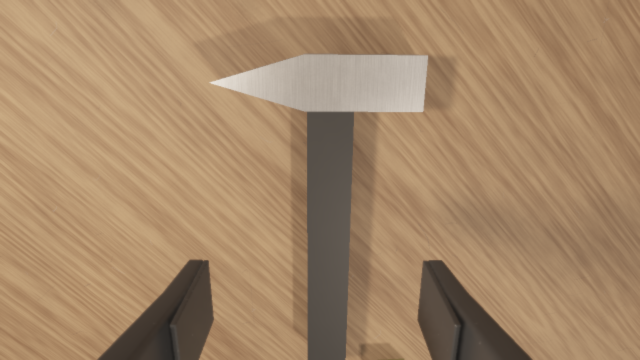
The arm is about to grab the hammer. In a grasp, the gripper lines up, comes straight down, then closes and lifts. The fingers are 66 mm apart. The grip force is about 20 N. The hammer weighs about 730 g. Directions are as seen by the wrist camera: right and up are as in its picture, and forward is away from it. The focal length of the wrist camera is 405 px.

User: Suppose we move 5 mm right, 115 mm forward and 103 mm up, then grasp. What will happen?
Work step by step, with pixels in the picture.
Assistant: Open fingertips: (272, 67) and (381, 68)
Their height above the table: 4 mm
Way in: a finger hits the hammer at (391, 55).
Answer: A finger hits the hammer on the way in.

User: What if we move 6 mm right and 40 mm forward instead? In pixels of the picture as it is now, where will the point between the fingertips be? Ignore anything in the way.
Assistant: (331, 264)

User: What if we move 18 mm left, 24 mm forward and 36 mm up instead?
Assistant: (268, 178)
